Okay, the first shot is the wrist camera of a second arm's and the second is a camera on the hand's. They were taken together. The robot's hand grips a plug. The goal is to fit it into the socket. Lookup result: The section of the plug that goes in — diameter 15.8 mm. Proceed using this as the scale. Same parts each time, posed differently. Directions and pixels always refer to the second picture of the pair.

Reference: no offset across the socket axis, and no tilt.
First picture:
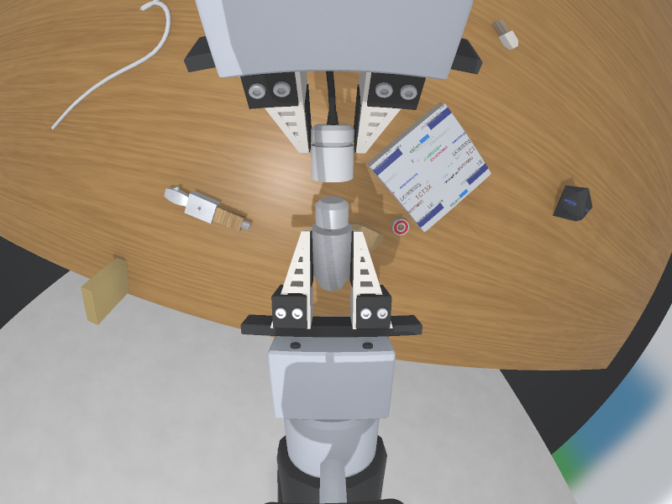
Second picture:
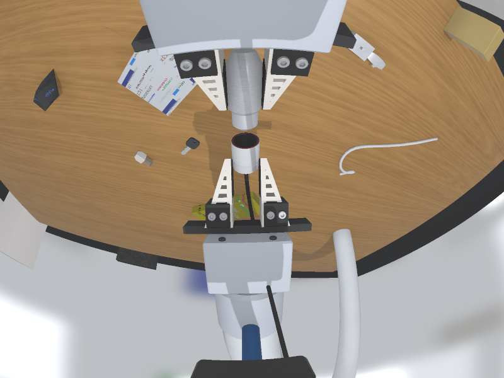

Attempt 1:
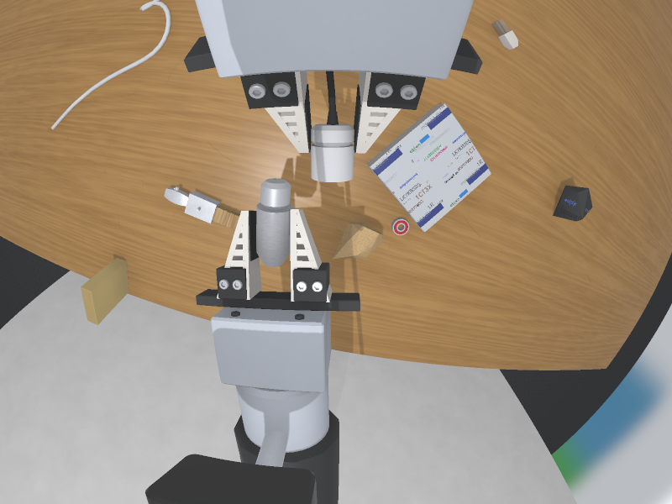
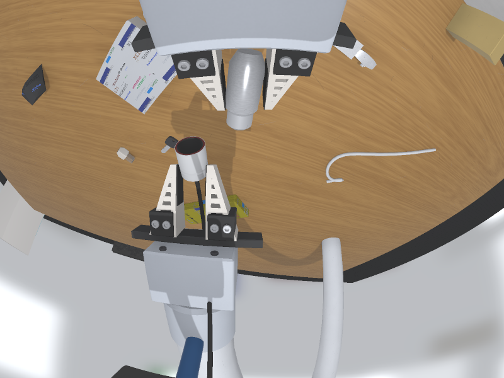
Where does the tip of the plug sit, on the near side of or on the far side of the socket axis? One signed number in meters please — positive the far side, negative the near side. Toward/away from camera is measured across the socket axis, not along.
0.0086
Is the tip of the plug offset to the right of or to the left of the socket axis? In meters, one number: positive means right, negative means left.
0.0311
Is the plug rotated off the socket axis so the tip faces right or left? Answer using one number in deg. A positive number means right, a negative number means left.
-6
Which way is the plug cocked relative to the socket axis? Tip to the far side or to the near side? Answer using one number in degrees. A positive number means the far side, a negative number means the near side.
2
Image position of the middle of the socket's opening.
(189, 145)
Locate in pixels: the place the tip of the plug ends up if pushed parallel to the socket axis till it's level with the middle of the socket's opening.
(238, 132)
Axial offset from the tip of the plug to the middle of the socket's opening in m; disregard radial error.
0.0053 m
